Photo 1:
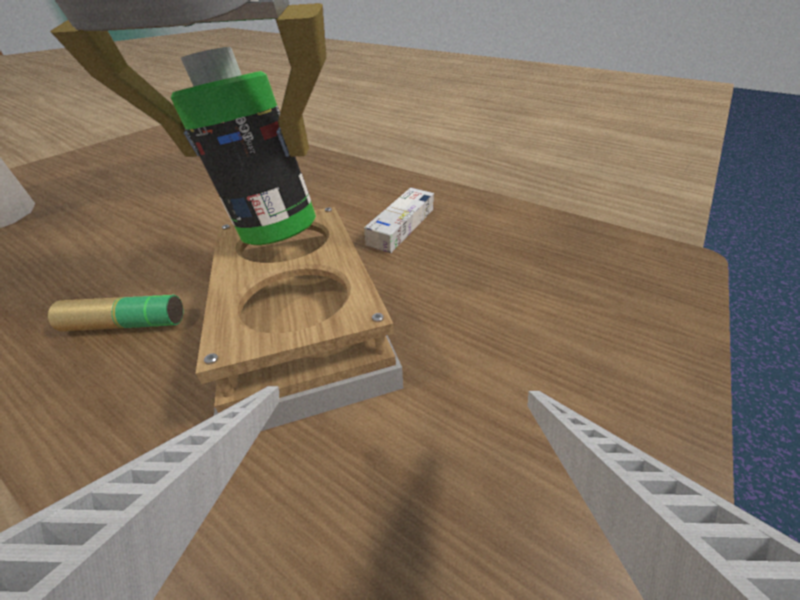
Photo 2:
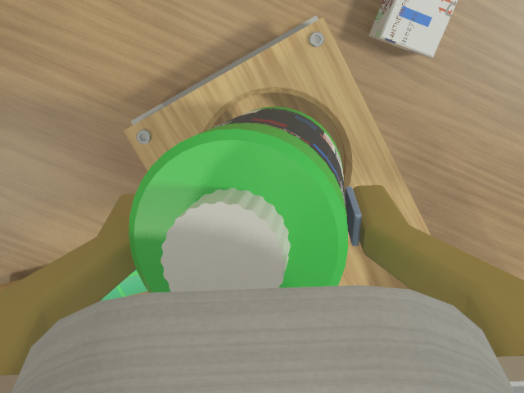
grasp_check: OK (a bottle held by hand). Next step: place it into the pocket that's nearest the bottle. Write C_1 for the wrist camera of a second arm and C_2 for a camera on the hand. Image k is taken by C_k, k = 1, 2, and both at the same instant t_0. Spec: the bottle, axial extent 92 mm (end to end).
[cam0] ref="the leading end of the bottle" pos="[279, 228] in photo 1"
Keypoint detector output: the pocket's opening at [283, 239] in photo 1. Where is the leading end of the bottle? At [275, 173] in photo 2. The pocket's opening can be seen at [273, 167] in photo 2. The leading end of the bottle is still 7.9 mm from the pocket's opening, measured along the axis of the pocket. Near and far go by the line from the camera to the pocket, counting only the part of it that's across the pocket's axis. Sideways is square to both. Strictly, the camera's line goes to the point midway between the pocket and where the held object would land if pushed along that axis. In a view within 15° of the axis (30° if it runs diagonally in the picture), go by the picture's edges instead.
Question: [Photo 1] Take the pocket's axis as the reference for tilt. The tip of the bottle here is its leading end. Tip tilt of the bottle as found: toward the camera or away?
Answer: As found, the tip is tilted 5° toward the camera.
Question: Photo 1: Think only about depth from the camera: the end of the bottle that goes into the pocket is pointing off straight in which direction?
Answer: Toward the camera
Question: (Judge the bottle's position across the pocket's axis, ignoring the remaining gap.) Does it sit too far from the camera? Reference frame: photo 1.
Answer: No.
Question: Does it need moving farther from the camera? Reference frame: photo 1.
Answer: Yes.
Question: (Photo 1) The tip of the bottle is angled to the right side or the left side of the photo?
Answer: It is angled to the right side.
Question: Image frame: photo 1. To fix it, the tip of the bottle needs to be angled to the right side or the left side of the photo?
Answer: It needs to be angled to the left side.
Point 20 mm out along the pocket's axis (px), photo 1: [275, 209]
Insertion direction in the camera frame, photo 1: [0.04, 0.80, 0.60]
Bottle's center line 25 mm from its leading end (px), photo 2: [266, 188]
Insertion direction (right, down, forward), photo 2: [-0.01, -0.23, 0.97]
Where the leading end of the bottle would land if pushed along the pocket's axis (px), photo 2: [273, 169]
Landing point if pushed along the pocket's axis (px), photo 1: [282, 239]
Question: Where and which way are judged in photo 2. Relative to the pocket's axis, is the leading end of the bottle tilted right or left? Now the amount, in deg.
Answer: 9° right
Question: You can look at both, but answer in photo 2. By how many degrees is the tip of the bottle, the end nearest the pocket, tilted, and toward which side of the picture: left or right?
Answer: 9° to the right
